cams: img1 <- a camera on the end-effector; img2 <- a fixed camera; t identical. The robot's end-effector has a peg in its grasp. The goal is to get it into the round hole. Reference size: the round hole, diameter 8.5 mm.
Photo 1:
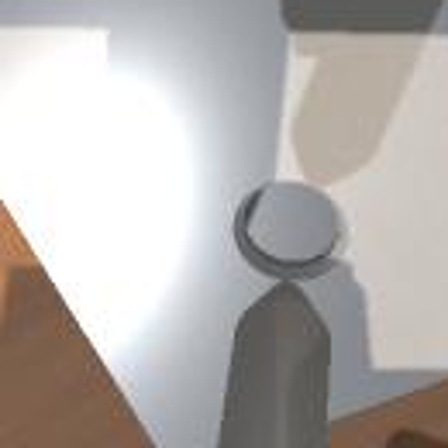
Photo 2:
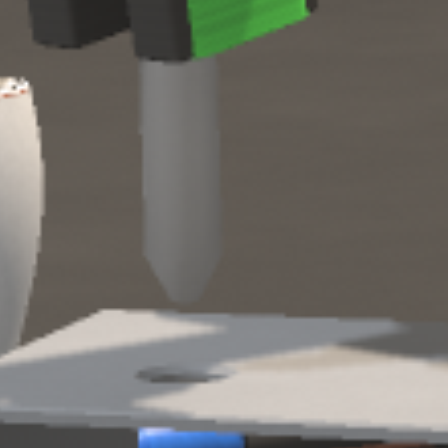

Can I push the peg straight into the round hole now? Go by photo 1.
Yes. It's lined up and straight, so push it straight in.
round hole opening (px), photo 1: [290, 231]
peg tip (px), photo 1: [286, 295]
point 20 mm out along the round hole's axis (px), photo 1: [269, 434]
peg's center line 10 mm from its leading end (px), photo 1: [276, 401]
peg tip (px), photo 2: [185, 300]
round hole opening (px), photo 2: [186, 373]
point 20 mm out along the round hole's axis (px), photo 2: [179, 169]
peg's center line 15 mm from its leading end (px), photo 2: [180, 146]
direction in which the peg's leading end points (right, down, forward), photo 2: [0.04, 0.98, 0.17]
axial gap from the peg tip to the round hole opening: 7.3 mm
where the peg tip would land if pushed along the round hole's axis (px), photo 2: [187, 374]
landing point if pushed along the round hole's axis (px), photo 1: [293, 231]
